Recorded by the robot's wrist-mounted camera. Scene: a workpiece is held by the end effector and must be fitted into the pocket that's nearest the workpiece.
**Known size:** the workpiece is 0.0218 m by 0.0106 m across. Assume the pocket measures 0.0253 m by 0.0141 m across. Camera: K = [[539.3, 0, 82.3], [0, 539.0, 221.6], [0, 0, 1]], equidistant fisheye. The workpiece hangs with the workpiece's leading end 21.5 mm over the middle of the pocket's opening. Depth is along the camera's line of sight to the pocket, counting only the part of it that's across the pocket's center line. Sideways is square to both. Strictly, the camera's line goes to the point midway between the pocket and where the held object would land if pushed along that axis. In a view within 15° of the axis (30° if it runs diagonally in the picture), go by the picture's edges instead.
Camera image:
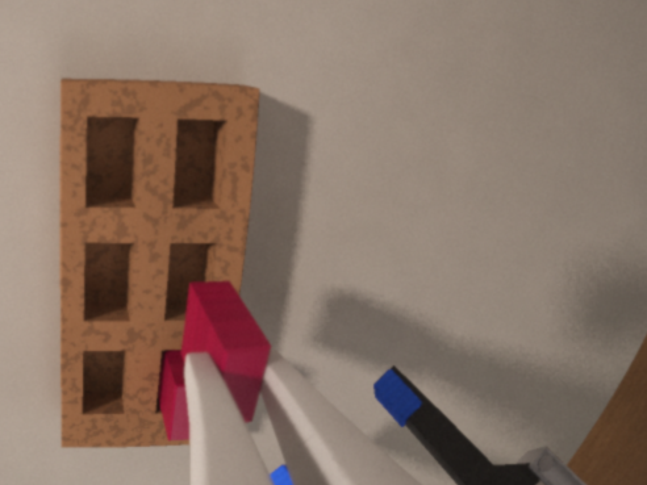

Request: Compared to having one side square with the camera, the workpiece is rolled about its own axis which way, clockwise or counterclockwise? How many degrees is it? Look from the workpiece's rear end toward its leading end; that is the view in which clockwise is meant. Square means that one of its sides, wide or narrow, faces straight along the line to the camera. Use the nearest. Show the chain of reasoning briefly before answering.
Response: Across its leading end, its midline runs from (187, 317) to (220, 315)
Square to the camera, that would run from (188, 324) to (219, 308)
So it's rolled about 29° clockwise
Answer: 29° clockwise

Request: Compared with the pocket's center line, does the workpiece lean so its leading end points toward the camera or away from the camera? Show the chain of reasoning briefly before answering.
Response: If it were straight, the workpiece would be seen about 31° from end-on
It's seen about 37° from end-on
Its rear end leans 37 - 31 = 6° away from the camera, so its leading end points toward the camera
Answer: Toward
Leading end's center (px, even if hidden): (204, 316)
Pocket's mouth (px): (190, 283)
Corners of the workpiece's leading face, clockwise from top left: (191, 283), (226, 281), (215, 347), (182, 349)
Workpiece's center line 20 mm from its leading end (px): (226, 362)
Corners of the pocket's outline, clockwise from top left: (170, 243), (217, 243), (208, 320), (164, 321)
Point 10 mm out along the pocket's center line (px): (197, 297)
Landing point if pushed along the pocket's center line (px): (188, 283)
